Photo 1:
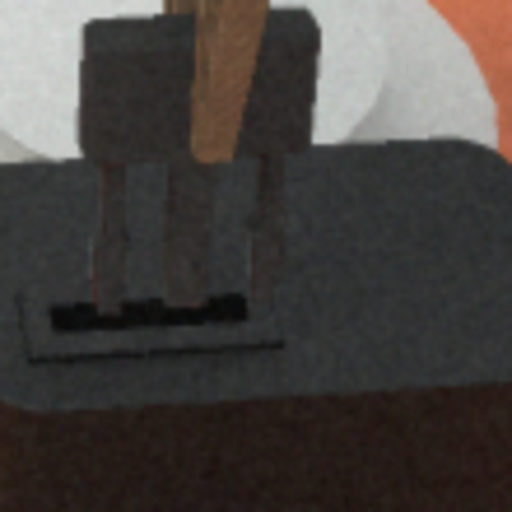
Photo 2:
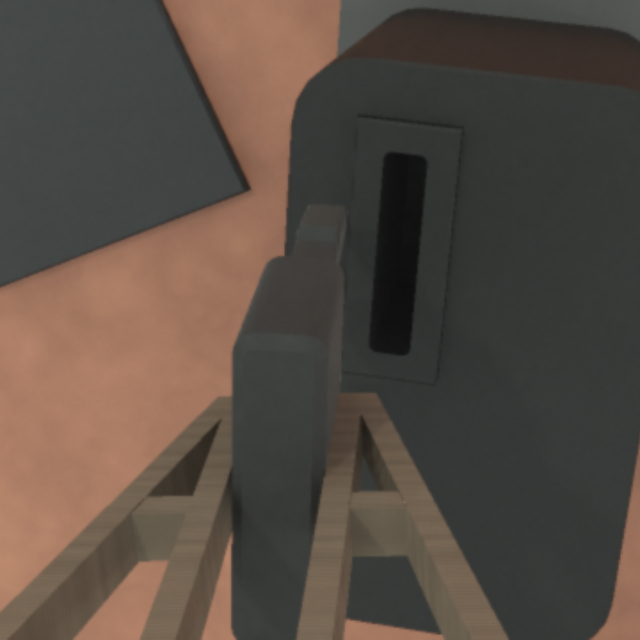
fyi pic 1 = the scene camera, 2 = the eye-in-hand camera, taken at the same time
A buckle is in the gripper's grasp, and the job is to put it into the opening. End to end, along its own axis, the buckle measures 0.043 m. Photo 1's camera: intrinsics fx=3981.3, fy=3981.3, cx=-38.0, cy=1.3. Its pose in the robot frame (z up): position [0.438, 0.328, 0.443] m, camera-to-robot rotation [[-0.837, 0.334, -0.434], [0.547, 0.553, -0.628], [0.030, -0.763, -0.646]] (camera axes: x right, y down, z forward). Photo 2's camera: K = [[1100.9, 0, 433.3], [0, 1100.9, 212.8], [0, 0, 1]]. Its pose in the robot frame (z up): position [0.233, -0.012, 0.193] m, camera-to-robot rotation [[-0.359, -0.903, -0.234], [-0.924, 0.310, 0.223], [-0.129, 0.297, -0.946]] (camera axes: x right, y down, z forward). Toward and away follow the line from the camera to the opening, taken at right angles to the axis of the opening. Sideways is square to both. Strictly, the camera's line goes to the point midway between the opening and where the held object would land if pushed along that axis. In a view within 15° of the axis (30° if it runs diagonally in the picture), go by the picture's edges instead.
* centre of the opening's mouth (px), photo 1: (149, 313)
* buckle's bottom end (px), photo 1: (183, 298)
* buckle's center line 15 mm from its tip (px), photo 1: (189, 206)
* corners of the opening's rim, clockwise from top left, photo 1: (47, 305), (244, 293), (251, 321), (53, 334)
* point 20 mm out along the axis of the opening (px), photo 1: (158, 205)
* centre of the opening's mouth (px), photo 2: (397, 256)
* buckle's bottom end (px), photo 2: (324, 298)
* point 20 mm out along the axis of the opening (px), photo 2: (367, 318)
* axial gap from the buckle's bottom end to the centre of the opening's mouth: 9 mm
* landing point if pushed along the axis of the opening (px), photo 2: (341, 271)
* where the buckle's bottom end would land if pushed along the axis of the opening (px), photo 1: (178, 349)
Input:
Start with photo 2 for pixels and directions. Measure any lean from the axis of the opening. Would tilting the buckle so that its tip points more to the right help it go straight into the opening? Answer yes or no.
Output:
yes
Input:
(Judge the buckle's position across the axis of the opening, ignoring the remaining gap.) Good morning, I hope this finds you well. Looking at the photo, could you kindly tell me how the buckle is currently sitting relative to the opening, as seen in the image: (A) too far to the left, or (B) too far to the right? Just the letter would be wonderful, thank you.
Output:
A
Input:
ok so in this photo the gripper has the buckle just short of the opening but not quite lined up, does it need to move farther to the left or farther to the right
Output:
farther to the right
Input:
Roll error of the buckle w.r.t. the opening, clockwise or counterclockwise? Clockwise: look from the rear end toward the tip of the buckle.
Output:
counterclockwise
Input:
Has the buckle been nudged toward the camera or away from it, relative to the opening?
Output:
Away from it
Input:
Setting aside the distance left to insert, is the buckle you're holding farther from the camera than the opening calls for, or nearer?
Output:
Farther
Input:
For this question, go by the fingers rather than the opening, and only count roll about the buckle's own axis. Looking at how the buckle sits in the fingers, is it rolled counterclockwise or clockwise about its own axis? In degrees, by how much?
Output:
5° clockwise
